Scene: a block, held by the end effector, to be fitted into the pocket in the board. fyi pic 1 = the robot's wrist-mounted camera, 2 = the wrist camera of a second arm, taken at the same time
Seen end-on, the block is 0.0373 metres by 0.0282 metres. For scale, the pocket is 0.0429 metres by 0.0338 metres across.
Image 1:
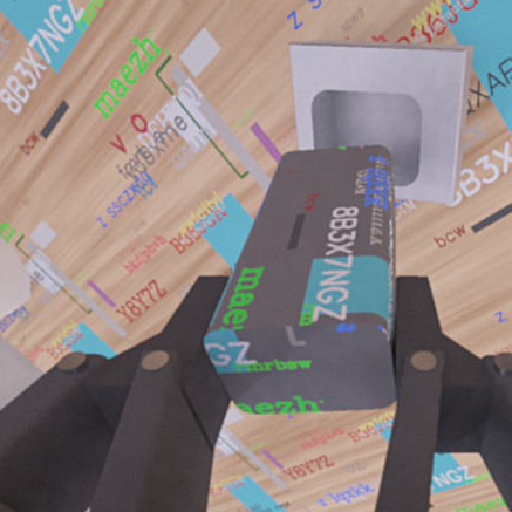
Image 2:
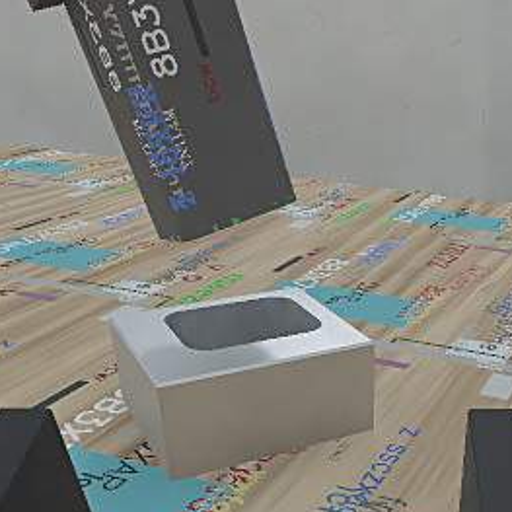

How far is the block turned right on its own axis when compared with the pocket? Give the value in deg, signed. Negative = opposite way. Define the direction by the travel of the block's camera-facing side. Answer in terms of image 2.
4
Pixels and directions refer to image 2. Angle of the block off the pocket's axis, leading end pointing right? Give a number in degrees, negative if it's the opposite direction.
15
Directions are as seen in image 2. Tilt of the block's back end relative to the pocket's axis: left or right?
Left
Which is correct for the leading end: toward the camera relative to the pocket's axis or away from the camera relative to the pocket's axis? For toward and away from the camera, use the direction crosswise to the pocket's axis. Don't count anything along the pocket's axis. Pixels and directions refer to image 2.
Away
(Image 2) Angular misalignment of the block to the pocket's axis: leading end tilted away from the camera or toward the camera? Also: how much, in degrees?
Toward, 6°
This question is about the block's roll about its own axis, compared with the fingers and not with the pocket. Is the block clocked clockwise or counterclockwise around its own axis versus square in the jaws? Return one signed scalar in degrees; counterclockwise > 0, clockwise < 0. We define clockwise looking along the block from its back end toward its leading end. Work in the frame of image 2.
4
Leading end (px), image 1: (340, 187)
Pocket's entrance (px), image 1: (365, 139)
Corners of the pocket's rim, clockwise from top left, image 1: (309, 88), (423, 94), (418, 188), (315, 179)
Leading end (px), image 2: (227, 219)
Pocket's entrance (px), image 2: (243, 321)
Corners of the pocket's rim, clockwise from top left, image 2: (157, 314), (285, 294), (330, 328), (191, 354)
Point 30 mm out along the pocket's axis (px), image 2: (234, 221)
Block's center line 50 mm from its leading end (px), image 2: (160, 30)
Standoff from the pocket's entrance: 28 mm
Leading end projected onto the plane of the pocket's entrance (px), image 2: (235, 309)
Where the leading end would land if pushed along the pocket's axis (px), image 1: (362, 166)
